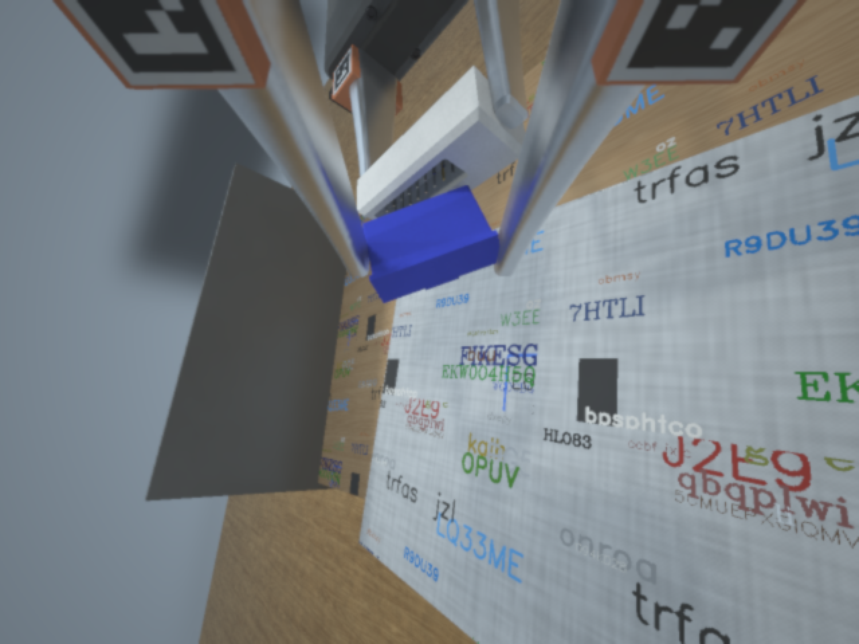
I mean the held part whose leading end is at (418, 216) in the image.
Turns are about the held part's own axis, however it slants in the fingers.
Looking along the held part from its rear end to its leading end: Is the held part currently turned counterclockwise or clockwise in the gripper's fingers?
counterclockwise
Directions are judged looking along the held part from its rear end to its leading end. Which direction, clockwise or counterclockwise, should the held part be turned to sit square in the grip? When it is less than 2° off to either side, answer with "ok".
clockwise
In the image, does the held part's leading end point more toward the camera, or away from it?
away
